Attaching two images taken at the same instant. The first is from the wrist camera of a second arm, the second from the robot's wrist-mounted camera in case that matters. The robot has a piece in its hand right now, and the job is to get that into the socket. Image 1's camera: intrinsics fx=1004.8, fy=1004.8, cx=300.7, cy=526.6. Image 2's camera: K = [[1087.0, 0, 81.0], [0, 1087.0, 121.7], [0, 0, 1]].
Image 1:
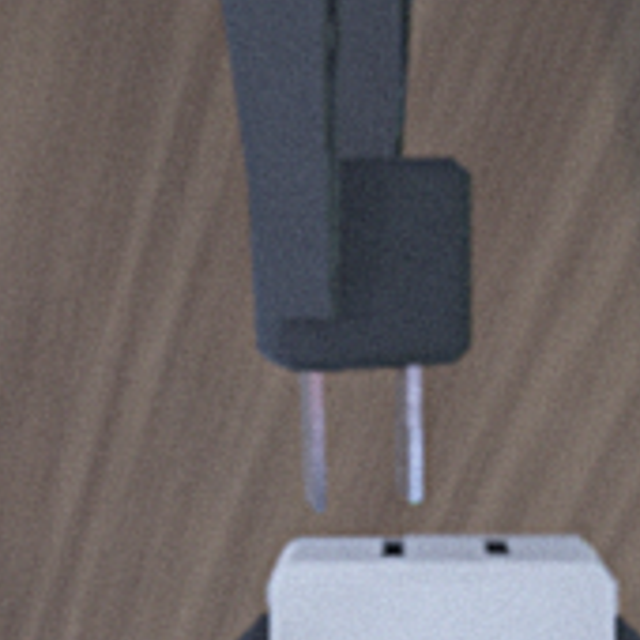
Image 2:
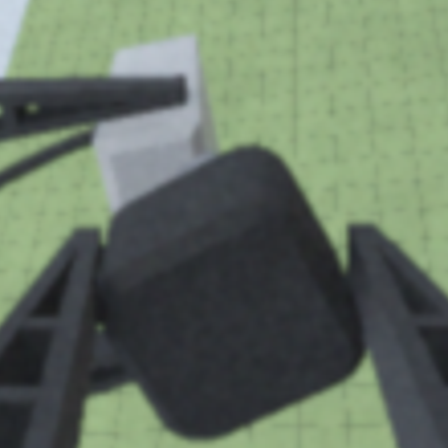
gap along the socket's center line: 4.0 mm
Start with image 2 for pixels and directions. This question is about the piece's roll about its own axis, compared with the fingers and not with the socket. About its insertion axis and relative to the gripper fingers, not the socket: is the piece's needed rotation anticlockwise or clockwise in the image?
clockwise
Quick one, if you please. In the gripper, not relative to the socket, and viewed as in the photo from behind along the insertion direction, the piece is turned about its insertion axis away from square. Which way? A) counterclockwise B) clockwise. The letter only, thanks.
A
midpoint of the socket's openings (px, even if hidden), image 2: (180, 260)
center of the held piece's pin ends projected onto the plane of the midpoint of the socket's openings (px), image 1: (363, 532)
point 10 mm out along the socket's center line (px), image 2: (180, 289)
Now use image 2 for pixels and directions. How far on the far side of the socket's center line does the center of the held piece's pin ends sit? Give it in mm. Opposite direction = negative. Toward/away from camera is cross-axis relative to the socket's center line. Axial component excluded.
-11.7
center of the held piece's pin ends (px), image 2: (218, 197)
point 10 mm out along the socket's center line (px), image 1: (444, 468)
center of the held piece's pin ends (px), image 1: (362, 503)
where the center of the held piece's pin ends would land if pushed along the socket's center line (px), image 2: (217, 187)
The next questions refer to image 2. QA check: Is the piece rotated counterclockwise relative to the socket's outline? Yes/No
Yes
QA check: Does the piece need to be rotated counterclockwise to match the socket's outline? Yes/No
No
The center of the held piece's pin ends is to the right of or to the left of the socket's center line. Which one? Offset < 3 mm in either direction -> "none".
right
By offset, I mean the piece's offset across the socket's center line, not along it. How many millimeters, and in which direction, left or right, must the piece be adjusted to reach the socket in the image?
6.0 mm, left
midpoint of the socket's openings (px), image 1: (444, 547)
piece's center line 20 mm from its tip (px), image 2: (223, 253)
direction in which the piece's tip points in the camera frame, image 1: [0.04, 0.97, 0.24]
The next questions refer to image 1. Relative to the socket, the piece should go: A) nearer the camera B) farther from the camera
A
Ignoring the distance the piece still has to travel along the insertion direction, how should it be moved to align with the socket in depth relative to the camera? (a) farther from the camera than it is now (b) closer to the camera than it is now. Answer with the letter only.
b
